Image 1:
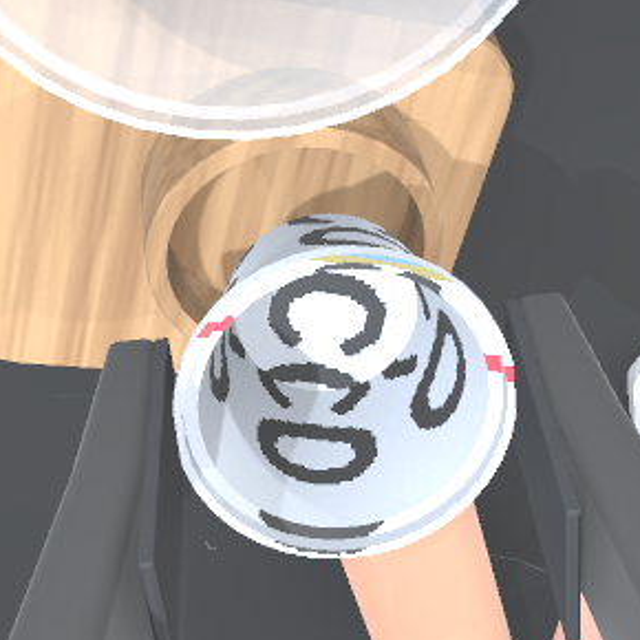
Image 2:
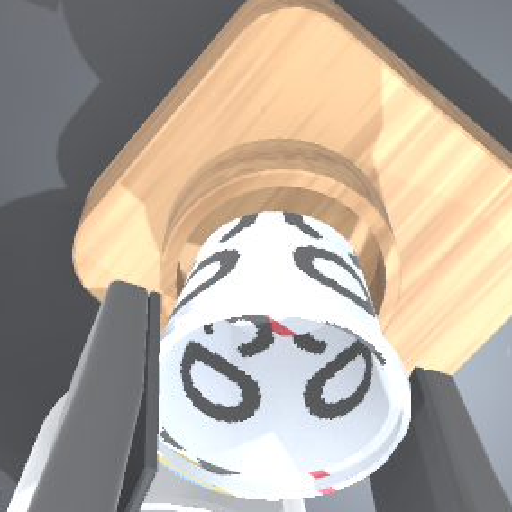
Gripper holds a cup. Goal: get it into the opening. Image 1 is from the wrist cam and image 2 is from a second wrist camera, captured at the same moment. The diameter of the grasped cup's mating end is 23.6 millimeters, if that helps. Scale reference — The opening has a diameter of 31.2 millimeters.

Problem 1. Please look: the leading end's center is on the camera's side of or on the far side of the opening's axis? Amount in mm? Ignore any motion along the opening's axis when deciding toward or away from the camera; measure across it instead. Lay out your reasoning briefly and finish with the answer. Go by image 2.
Image 2: leading end at (278, 277), opening at (281, 284)
Image 1: leading end at (325, 306), opening at (297, 255)
Let g be the gap along the axis, d the offset away from image 2's camera, and s the offset to the right in image 2
s ≈ -0.5 mm
In image 2 it looks -1.1 mm out along the axis: 0.45 g + 0.89 d = -1.1
In image 1 it looks 6.6 mm out along the axis: 0.63 g - 0.72 d + 0.3 s = 6.6
Solving: g = 5.9 mm, d = -4.2 mm
Answer: 4.2 mm to the camera's side
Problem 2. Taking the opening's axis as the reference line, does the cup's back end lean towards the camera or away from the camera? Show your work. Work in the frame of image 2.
If it were straight, the cup would be seen about 26° from end-on
It's seen about 41° from end-on
Its back end leans 41 - 26 = 15° away from the camera, so its leading end points towards the camera
Answer: away
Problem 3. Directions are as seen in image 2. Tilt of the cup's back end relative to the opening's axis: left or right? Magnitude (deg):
5 deg left
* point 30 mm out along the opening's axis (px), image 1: (335, 434)
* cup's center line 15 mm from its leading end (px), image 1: (338, 364)
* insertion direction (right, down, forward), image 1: [-0.20, -0.59, 0.78]
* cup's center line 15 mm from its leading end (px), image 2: (274, 351)
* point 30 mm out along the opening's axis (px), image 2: (291, 392)
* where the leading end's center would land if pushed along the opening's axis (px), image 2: (276, 259)
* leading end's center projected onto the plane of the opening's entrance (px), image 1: (318, 275)
